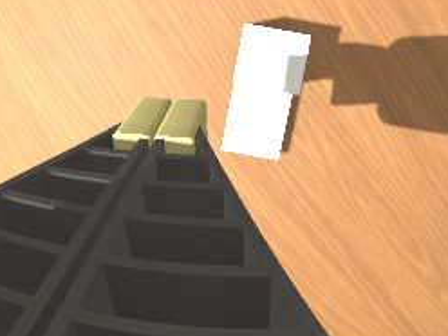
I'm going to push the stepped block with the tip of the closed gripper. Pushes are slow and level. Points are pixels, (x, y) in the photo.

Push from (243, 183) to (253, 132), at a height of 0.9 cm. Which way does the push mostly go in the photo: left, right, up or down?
up

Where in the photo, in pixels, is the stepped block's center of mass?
(265, 76)

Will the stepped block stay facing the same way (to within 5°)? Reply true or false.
true
